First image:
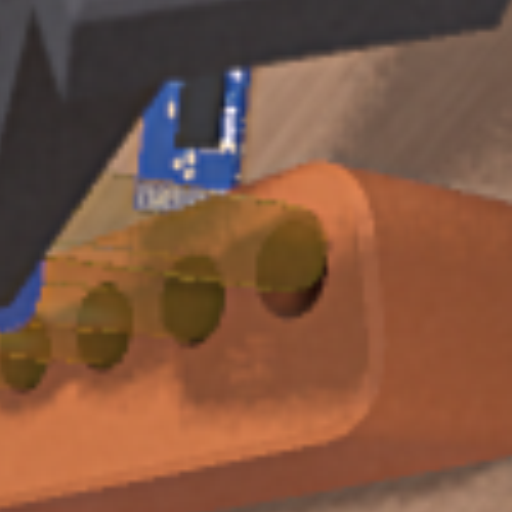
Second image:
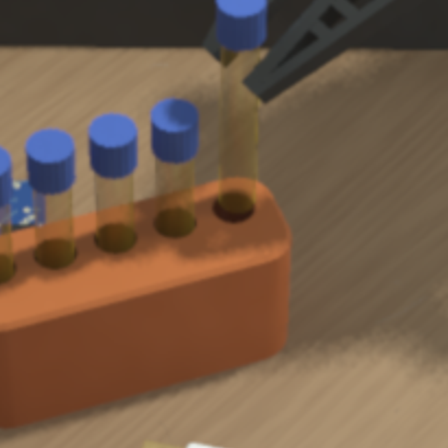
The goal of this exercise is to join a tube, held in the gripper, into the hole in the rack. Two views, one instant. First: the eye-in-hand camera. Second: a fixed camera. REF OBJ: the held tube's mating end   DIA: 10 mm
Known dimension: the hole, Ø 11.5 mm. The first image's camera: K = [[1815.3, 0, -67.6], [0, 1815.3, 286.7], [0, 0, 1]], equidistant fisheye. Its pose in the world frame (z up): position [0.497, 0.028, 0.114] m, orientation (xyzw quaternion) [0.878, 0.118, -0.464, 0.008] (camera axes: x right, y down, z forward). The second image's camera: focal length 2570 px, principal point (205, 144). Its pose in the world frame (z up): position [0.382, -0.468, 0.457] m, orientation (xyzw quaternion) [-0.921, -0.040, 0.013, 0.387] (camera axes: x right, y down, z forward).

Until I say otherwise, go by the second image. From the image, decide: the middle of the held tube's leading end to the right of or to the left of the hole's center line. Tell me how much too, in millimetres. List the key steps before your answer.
Tip at (237, 201), hole at (233, 208)
Gap along the axis ≈ 0.1 mm
Pushed straight in, it lands at (237, 201)
Its miss has a component of 3.4 px to the right
Scale that way ≈ 3.72 px/mm
Offset = 3.4 / 3.72 = 0.9 mm
Answer: 0.9 mm right
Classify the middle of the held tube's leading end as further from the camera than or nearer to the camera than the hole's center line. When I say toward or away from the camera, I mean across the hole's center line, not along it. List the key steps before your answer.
The second image: tip at (237, 201), hole at (233, 208)
The first image: tip at (299, 249), hole at (290, 269)
Let g be the gap along the axis, d the offset away from the second image's camera, and s the offset to the right in the second image
s ≈ 0.9 mm
In the second image it looks 1.9 mm out along the axis: 0.7 g + 0.72 d = 1.9
In the first image it looks -2.4 mm across the axis (down is positive): -1.0 d + 0.04 s = -2.4
Solving: g = 0.2 mm, d = 2.4 mm
Answer: further
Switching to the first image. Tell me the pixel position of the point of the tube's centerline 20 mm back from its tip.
(172, 229)
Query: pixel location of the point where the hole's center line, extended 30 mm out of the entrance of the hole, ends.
(93, 240)
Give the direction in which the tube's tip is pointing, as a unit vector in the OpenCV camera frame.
[0.82, 0.10, 0.57]
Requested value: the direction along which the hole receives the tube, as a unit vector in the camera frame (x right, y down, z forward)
[0.82, 0.10, 0.57]
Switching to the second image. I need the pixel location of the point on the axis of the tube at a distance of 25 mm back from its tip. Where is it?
(238, 134)
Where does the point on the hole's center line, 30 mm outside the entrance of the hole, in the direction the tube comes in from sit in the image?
(235, 127)
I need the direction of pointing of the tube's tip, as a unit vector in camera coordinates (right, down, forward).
[-0.01, 0.71, 0.70]
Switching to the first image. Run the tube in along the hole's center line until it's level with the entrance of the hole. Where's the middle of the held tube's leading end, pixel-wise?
(300, 250)
